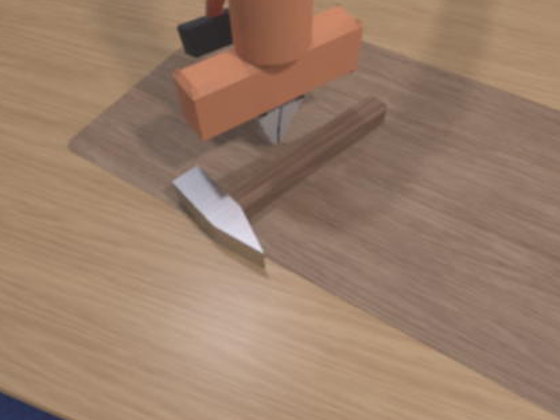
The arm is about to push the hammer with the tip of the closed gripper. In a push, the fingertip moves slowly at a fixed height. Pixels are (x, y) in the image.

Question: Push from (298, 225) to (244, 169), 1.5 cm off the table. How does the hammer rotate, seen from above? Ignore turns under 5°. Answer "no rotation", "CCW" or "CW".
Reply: CCW
